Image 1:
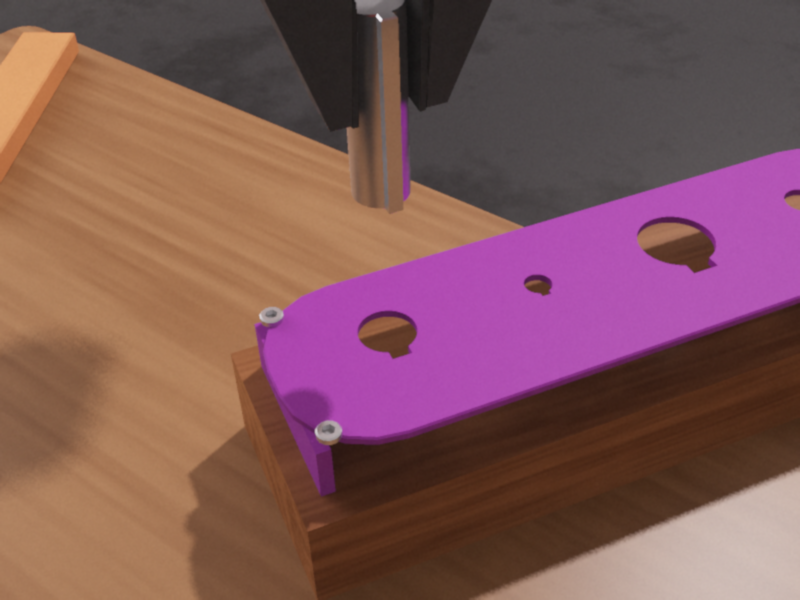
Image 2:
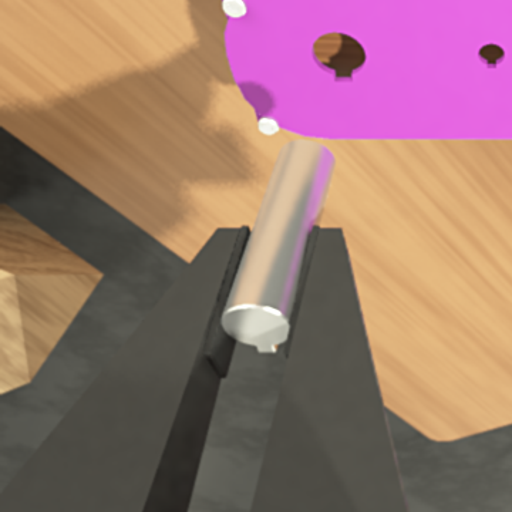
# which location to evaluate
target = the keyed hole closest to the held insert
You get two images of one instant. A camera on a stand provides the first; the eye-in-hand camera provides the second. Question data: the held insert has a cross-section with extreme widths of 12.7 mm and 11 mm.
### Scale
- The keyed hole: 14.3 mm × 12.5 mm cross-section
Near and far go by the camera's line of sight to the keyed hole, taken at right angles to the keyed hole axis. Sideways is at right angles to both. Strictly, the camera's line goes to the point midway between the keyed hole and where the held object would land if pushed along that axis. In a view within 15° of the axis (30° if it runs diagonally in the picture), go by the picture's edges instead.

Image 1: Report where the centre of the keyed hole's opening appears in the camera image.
(387, 331)
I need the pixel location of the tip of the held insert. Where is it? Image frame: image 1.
(381, 191)
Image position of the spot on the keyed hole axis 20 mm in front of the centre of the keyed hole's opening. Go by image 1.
(383, 256)
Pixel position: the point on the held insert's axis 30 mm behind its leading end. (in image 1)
(374, 43)
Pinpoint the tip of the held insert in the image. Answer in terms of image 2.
(307, 159)
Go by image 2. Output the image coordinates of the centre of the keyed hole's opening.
(338, 54)
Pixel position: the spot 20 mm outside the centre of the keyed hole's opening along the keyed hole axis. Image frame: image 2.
(322, 110)
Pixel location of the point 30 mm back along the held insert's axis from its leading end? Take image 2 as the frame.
(269, 286)
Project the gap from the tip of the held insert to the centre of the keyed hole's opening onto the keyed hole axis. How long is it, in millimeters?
35 mm
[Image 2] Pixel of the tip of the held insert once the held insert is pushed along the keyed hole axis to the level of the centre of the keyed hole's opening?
(339, 53)
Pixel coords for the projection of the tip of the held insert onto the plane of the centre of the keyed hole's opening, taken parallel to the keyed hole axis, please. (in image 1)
(387, 329)
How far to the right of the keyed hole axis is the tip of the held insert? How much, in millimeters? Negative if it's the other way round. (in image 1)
0
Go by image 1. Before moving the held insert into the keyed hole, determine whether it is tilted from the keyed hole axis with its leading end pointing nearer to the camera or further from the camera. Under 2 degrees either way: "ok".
ok
